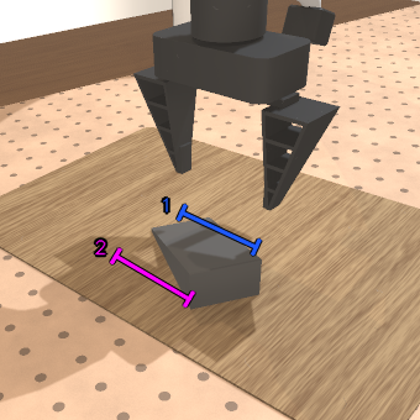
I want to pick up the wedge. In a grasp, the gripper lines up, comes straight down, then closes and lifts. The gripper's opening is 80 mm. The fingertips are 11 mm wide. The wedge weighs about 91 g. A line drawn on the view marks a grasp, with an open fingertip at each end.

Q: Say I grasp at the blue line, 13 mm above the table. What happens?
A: It slips out as the fingers close.
